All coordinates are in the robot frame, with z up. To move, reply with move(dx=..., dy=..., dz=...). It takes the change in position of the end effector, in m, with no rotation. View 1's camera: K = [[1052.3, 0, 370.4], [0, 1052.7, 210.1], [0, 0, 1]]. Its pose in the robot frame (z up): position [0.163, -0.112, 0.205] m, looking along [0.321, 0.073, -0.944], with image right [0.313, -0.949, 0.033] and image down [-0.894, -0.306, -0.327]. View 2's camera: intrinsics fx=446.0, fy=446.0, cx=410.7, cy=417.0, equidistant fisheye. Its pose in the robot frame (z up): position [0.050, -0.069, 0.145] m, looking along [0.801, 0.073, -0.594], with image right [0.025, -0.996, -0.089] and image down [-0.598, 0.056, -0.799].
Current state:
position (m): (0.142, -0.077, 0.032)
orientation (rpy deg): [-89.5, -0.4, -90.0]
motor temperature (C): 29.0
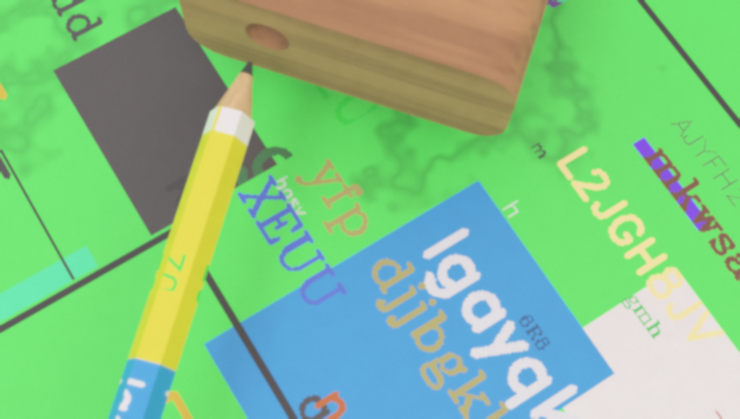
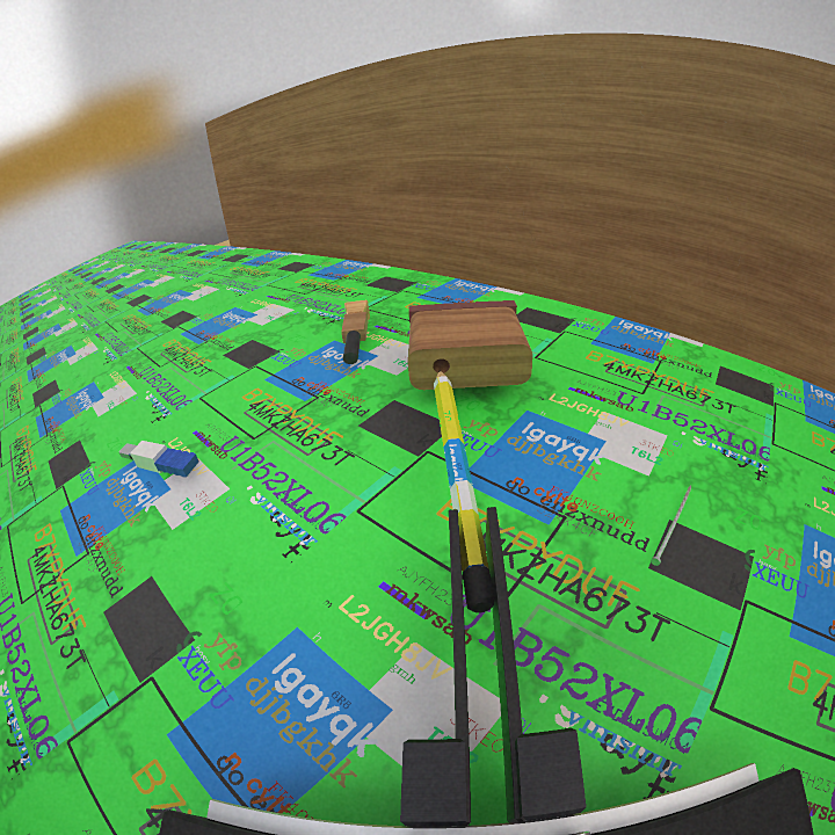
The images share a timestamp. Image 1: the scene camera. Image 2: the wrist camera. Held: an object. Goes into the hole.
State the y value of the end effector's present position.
-0.077

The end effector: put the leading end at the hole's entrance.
move(dx=0.007, dy=-0.001, dz=-0.001)
